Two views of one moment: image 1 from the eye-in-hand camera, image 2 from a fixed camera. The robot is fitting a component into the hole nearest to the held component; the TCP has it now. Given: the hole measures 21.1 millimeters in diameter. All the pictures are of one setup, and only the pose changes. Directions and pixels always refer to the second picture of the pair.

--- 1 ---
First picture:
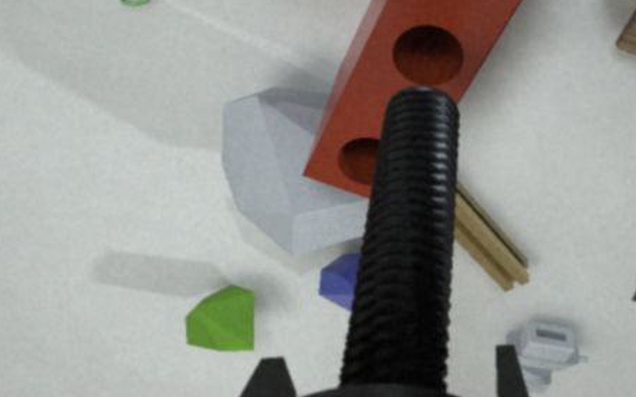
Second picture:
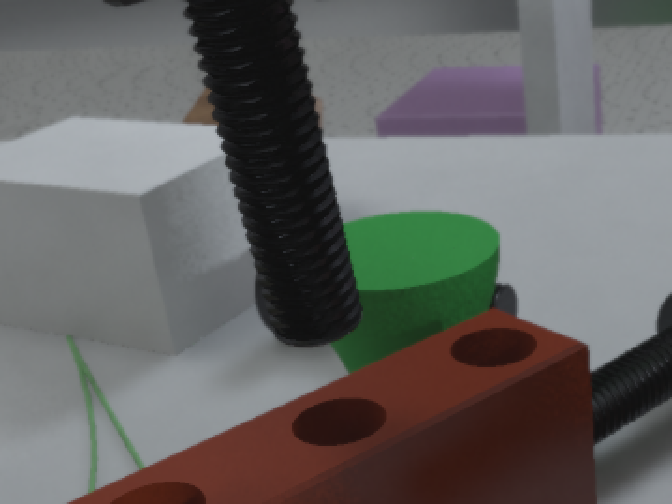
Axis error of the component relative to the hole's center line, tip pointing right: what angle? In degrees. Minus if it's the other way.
4

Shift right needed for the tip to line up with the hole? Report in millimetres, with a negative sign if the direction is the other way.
1.0

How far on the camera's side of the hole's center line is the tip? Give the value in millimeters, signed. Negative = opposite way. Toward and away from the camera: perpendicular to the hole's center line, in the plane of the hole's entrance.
1.9
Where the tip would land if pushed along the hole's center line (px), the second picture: [335, 425]

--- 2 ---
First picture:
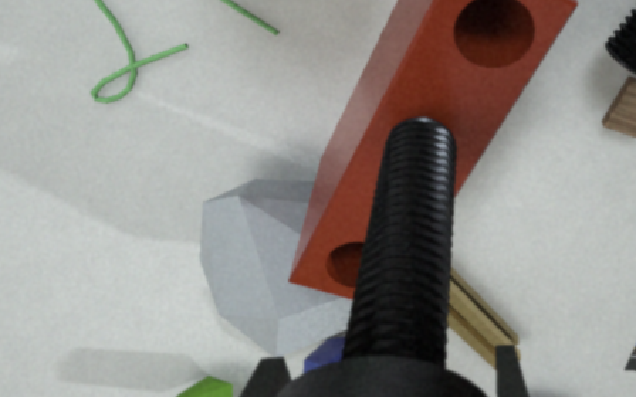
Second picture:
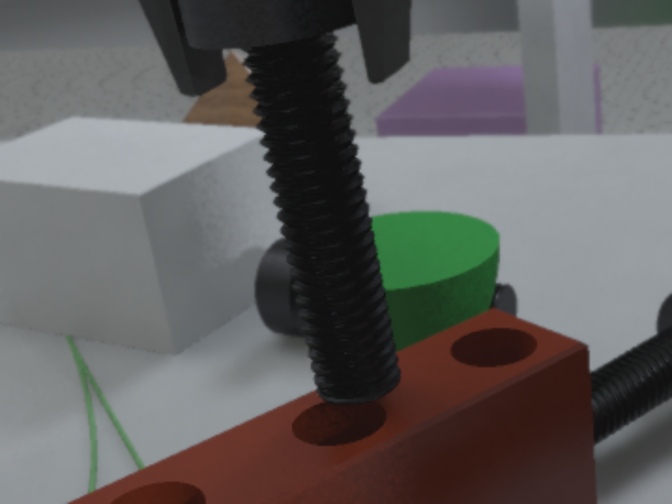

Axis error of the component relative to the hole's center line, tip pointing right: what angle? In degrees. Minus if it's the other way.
3

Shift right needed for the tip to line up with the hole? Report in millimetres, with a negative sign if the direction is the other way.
-5.6

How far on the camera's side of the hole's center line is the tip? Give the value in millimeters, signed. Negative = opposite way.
-7.2
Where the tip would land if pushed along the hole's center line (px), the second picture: [361, 401]

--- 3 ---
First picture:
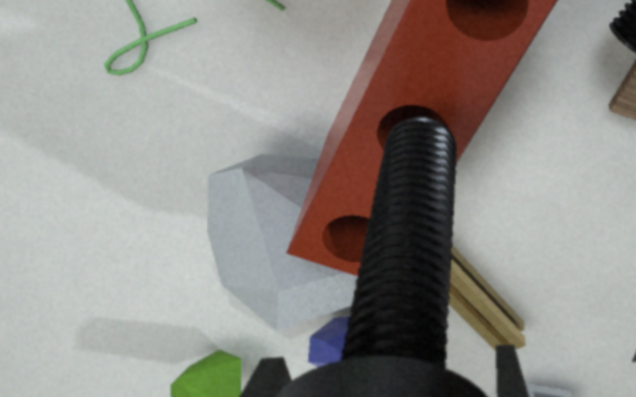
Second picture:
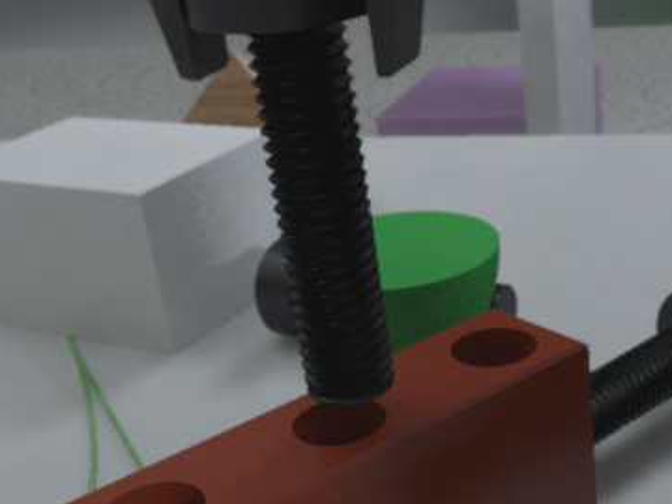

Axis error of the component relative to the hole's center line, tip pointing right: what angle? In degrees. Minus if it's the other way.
0

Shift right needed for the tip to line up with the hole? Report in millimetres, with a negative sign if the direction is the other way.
-3.8

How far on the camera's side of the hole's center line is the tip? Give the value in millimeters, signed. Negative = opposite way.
-0.5
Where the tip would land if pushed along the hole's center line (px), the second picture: [355, 417]
